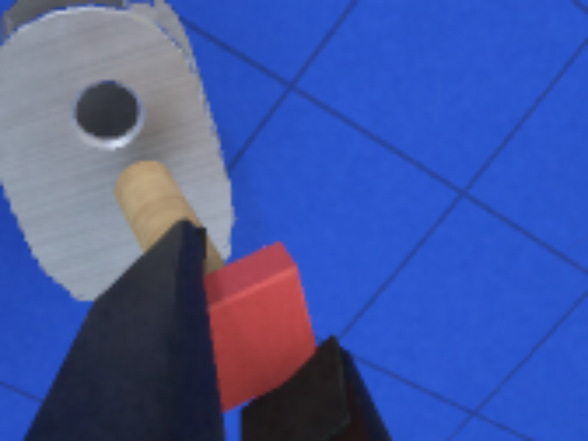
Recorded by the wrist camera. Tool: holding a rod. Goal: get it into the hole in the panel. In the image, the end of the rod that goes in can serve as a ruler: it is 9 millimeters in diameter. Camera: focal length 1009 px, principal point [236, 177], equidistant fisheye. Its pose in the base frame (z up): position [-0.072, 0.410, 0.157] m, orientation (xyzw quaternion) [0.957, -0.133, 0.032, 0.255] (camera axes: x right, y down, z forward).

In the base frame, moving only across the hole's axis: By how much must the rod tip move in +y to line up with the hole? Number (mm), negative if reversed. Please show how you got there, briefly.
Move right ≈ -4.6 mm, along [0.97, -0.23, 0.00]
Move away from the camera ≈ -8.4 mm, along [-0.23, -0.97, 0.00]
y: -4.6 × -0.23 + -8.4 × -0.97 = 9.2 mm
Final answer: 9.2
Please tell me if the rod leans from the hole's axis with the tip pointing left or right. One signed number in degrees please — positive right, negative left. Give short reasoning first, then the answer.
Tip at [142, 185]
30 mm back along its center line: [218, 320]
If it were straight, that would be at [155, 304]
The difference has a component of 63.8 px right
At about 8.0 px/mm, that's 63.8 / 8.0 = 8.0 mm
Its tail end leans asin(8.0 / 30) = 15° that way, so its tip points left
Final answer: -15
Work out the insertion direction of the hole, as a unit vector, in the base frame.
[0.00, 0.00, -1.00]
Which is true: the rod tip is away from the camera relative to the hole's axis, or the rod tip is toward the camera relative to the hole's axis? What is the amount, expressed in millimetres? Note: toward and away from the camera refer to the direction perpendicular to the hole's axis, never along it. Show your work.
Tip at [142, 185], hole at [107, 115]
Gap along the axis ≈ 7.4 mm
Pushed straight in, it lands at [140, 162]
Its miss has a component of 49.4 px away from the camera
Scale that way ≈ 5.86 px/mm
Offset = 49.4 / 5.86 = 8.4 mm
Final answer: away, 8.4 mm
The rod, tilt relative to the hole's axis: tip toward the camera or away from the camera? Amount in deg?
toward, 9 degrees
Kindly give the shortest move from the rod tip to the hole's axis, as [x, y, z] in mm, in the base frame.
[-2.5, 9.3, 0.0]
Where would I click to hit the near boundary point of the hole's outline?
[105, 85]
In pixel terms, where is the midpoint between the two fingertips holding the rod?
[224, 324]
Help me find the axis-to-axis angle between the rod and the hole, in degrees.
18 degrees
